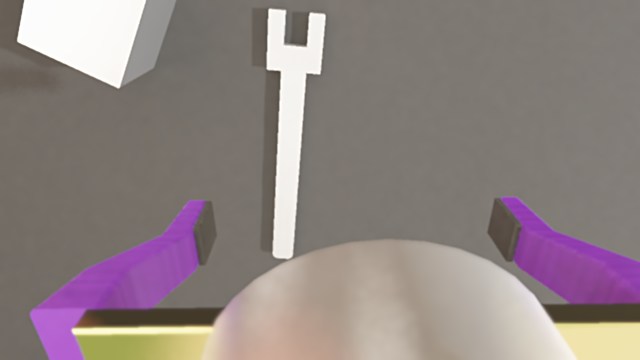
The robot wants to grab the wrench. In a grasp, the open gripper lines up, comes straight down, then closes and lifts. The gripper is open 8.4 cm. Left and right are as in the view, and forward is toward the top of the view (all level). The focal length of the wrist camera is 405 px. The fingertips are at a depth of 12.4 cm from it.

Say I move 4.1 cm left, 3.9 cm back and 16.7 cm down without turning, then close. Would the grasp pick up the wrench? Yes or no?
Yes

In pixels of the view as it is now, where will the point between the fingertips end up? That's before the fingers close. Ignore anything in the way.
[275, 138]
